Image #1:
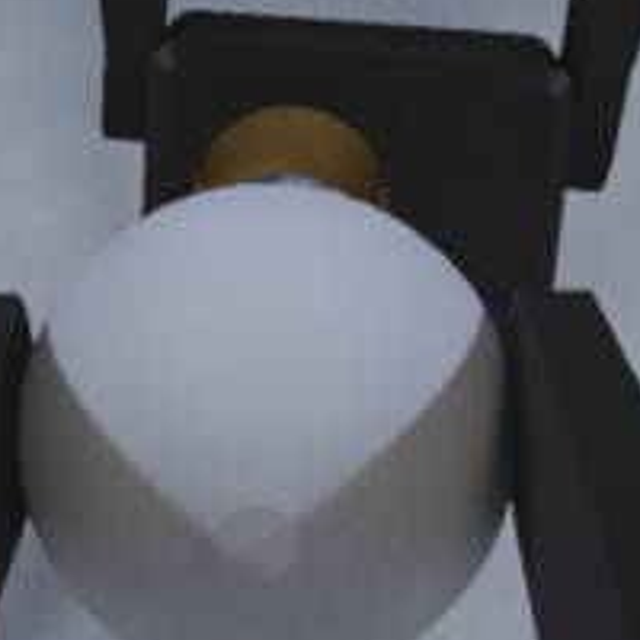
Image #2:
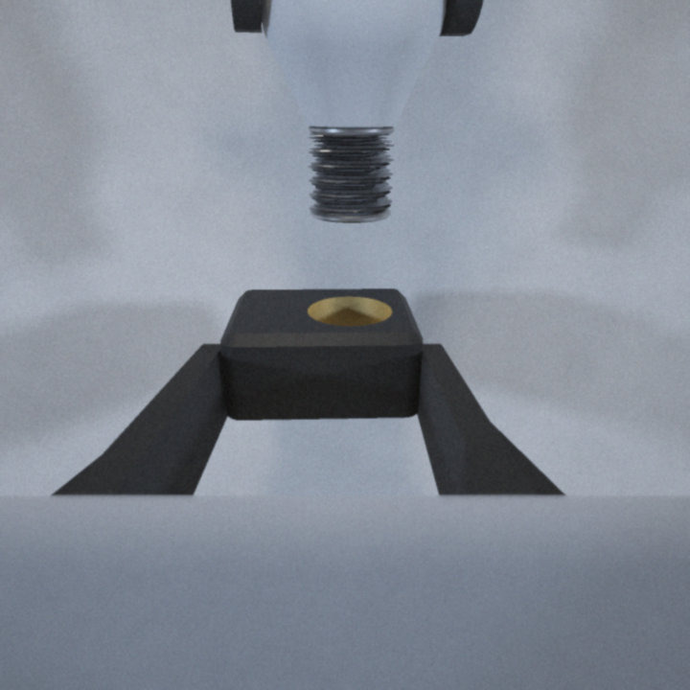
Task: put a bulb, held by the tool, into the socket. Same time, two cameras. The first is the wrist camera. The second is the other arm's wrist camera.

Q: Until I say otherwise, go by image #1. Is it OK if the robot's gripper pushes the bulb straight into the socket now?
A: Yes. It's lined up and straight, so slide it straight in.
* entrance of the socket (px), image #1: [289, 200]
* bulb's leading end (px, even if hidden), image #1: [283, 264]
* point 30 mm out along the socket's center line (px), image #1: [280, 300]
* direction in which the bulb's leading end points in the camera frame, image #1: [0.03, -0.29, 0.96]
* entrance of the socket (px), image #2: [349, 310]
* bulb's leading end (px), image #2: [350, 215]
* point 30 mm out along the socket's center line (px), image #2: [350, 166]
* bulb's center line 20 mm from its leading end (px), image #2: [351, 108]
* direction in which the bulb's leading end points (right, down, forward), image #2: [0.00, 0.91, 0.41]
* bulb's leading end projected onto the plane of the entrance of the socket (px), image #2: [349, 310]
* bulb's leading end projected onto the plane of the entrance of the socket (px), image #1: [289, 200]
